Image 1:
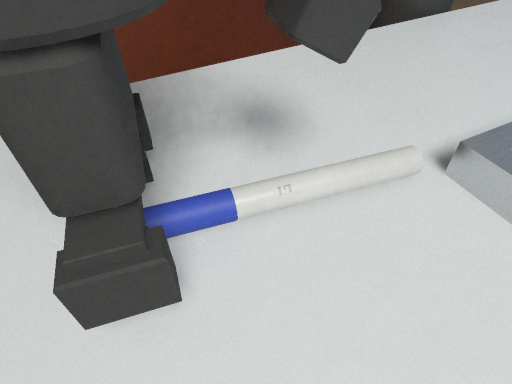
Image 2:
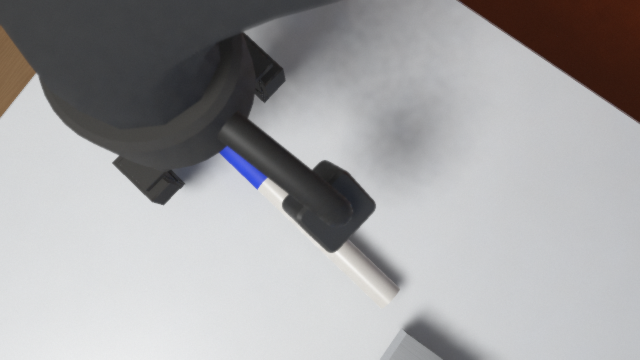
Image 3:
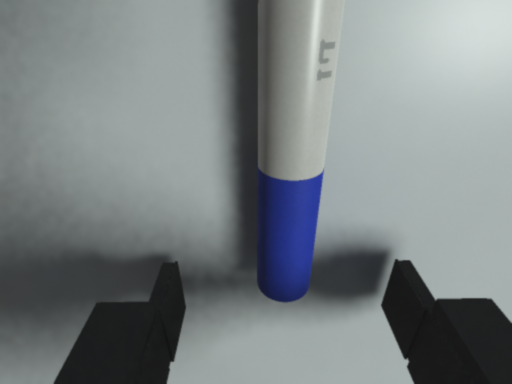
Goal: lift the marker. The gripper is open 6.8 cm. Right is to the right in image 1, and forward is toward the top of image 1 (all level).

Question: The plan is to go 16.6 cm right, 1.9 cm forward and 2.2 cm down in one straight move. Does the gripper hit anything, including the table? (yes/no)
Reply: yes
